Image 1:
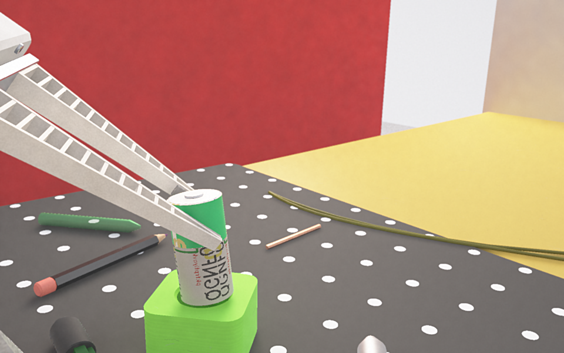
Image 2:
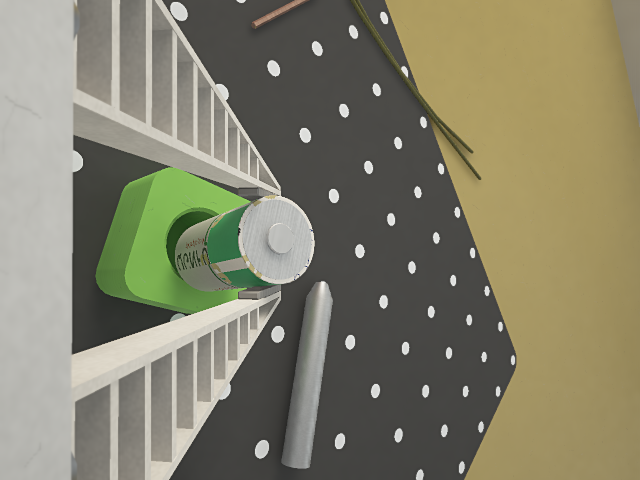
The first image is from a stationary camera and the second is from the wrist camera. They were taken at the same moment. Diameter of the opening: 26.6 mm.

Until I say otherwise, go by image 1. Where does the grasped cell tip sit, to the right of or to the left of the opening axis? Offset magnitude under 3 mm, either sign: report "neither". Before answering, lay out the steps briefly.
Tip at [207, 293], opening at [203, 292]
Gap along the axis ≈ 1.6 mm
Pushed straight in, it lands at [207, 296]
Its miss has a component of 3.9 px to the right
Scale that way ≈ 2.03 px/mm
Offset = 3.9 / 2.03 = 1.9 mm
Final answer: neither
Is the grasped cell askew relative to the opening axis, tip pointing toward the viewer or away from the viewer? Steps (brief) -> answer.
Tip at [207, 293]
50 mm back along its center line: [194, 196]
If it were straight, that would be at [205, 197]
The difference has a component of 2.3 px away from the viewer
At about 0.68 px/mm, that's 2.3 / 0.68 = 3.4 mm
Its back end leans asin(3.4 / 50) = 4° that way, so its tip points toward the viewer
Final answer: toward
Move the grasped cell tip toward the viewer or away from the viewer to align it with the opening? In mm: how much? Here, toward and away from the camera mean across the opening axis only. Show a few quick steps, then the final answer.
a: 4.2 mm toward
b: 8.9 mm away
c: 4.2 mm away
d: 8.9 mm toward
Image 1: tip at [207, 293], opening at [203, 292]
Image 2: tip at [208, 256], opening at [201, 245]
Let g be the gap along the axis, d the offset away from image 1's camera, and s the offset to the right in image 1
s ≈ 1.9 mm
In image 1 it looks -0.6 mm out along the axis: 0.88 g + 0.48 d = -0.6
In image 2 it looks 4.3 mm across the axis (down is positive): -0.99 d + 0.1 s = 4.3
Solving: g = 1.6 mm, d = -4.2 mm
Final answer: c
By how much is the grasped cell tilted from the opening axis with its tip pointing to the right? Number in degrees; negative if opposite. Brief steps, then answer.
Tip at [207, 293]
50 mm back along its center line: [194, 196]
If it were straight, that would be at [205, 197]
The difference has a component of 11.7 px to the left
At about 2.16 px/mm, that's 11.7 / 2.16 = 5.4 mm
Its back end leans asin(5.4 / 50) = 6° that way, so its tip points to the right
Final answer: 6
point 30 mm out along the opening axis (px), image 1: [202, 237]
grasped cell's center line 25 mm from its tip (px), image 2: [239, 249]
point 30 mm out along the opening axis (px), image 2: [247, 241]
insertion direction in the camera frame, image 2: [-0.69, 0.07, 0.72]
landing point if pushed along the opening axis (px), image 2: [206, 256]
